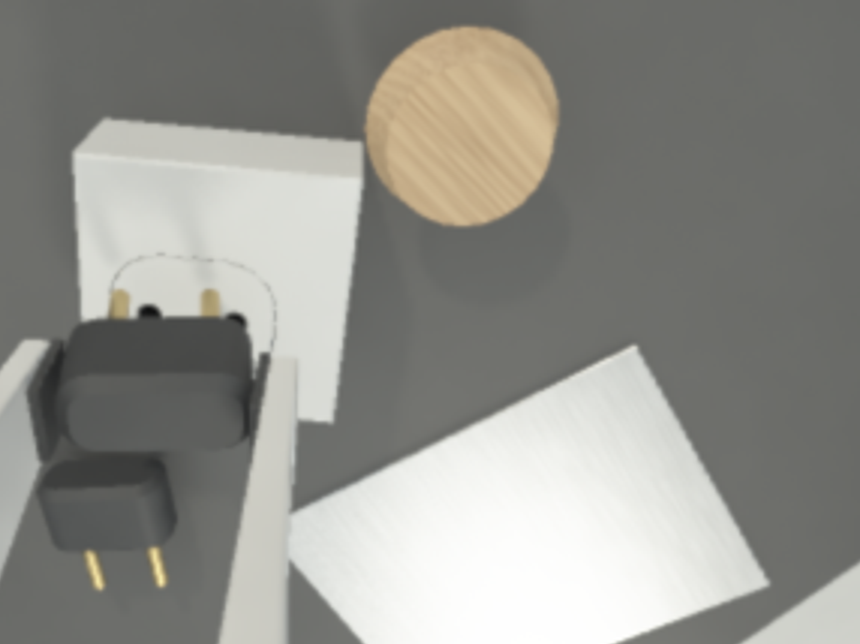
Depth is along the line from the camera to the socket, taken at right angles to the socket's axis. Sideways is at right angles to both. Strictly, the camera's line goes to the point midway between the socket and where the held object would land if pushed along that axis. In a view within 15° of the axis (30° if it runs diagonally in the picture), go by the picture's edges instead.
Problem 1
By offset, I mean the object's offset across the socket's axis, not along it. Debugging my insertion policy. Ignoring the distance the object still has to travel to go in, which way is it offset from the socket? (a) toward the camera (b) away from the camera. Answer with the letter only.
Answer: a
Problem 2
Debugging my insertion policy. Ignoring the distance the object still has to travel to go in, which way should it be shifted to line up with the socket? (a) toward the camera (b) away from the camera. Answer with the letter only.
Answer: b
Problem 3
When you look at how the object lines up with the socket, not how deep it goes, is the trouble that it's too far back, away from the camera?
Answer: No
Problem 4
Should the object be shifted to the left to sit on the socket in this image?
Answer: No
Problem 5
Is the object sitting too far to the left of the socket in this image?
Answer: Yes
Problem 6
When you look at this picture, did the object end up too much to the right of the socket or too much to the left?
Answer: left
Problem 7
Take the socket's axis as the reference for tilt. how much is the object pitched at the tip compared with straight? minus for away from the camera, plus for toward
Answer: +3.6°
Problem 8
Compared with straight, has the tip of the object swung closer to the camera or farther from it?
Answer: closer
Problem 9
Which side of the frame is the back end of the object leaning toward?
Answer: Right
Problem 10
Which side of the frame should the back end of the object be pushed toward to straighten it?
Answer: Left
